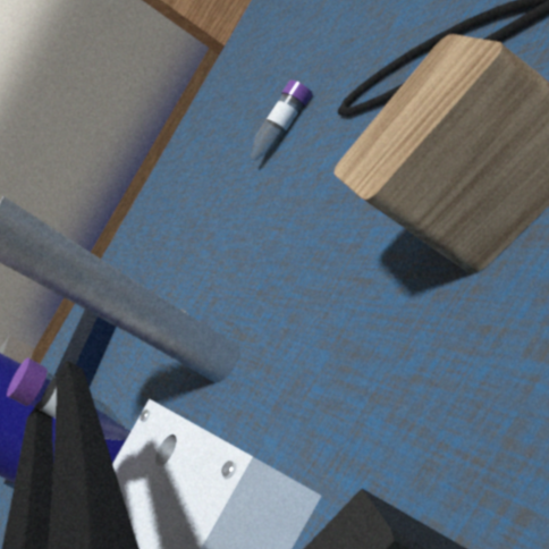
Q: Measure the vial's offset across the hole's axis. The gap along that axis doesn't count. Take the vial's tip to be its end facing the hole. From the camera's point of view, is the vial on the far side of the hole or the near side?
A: The near side

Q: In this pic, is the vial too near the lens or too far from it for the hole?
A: Too near

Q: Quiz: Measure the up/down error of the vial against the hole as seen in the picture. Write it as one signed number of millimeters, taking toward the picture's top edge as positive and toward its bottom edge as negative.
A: -2.0 mm
